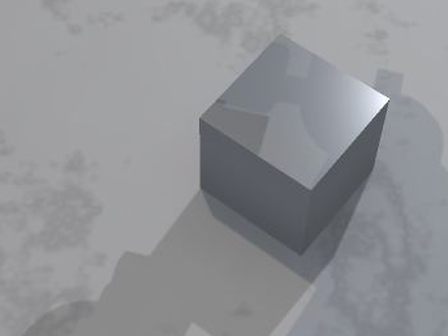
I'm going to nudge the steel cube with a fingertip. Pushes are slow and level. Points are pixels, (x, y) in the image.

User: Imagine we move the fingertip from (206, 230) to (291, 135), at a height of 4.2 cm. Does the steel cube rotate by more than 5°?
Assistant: No
